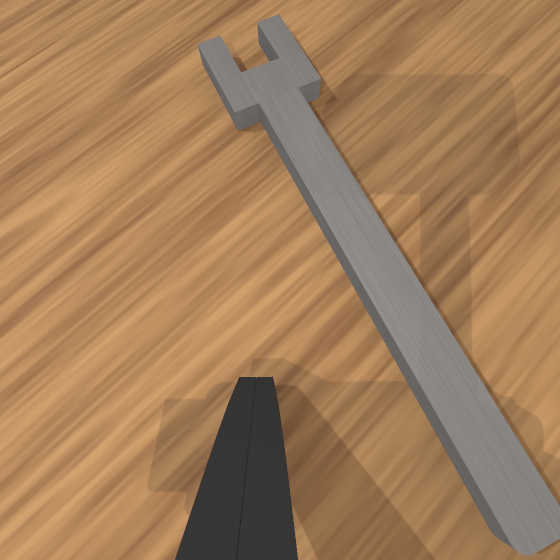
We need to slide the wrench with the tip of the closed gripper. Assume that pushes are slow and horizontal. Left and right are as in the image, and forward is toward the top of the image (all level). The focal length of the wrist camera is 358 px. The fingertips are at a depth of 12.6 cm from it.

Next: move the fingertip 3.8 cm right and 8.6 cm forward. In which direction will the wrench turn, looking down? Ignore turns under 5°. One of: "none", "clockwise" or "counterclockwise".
none
